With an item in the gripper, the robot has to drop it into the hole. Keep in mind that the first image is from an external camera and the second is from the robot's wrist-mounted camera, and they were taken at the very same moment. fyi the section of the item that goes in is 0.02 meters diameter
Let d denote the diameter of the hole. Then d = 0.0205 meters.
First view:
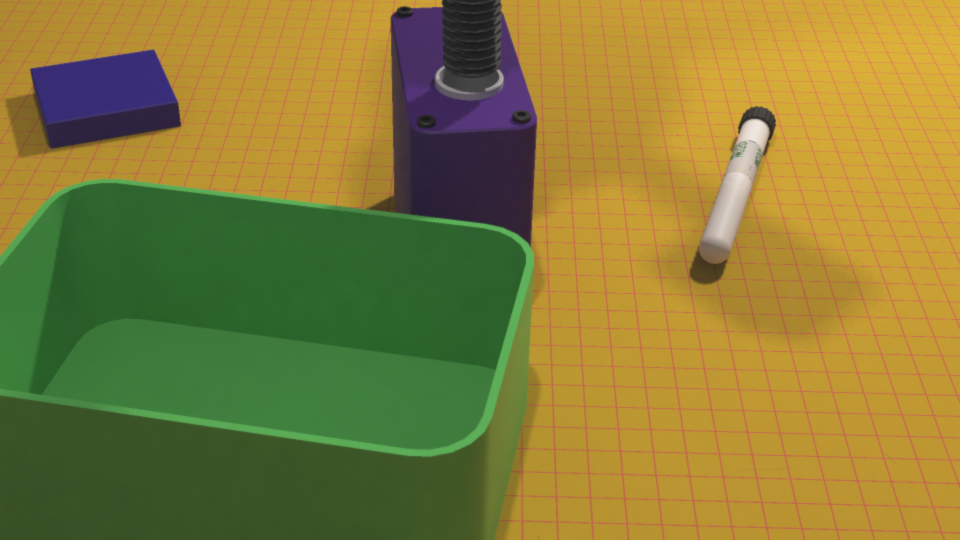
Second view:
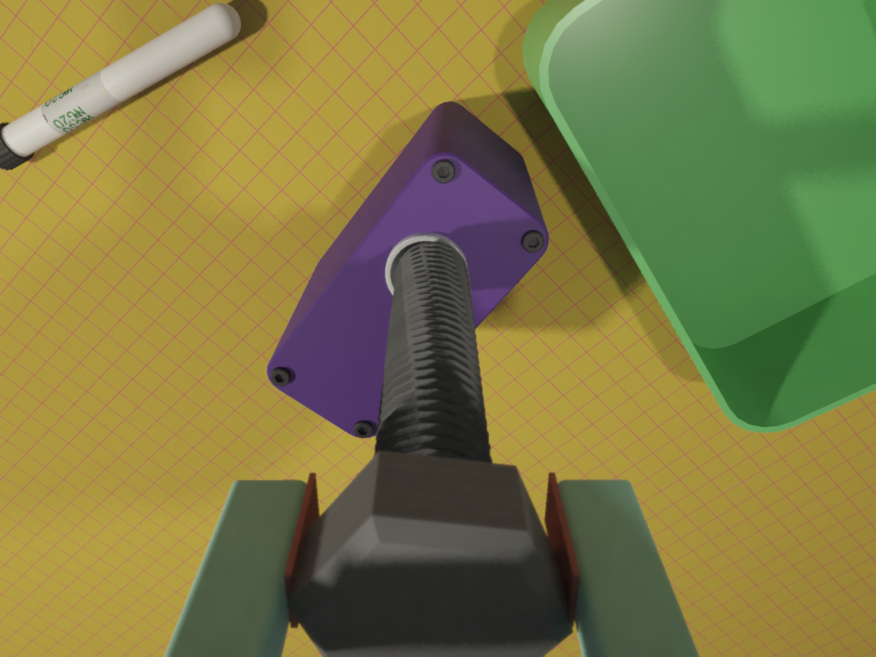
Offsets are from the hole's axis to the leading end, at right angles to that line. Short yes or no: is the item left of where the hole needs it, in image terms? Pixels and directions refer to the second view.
No

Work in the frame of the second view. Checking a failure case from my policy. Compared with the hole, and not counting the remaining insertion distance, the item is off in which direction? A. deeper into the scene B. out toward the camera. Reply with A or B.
B

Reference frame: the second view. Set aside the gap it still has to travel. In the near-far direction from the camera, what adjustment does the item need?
Move it farther from the camera.

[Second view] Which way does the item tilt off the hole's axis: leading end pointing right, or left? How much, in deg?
left, 2°

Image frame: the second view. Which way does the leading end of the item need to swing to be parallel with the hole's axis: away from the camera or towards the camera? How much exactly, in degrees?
towards, 1°
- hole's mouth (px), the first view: (469, 76)
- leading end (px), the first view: (472, 64)
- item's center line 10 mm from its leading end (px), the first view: (471, 37)
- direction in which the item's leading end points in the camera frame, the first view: [0.00, 0.78, 0.62]
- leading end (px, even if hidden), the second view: (432, 274)
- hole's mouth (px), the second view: (426, 275)
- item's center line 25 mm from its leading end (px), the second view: (432, 313)
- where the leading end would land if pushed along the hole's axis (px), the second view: (433, 265)
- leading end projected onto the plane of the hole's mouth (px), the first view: (471, 81)
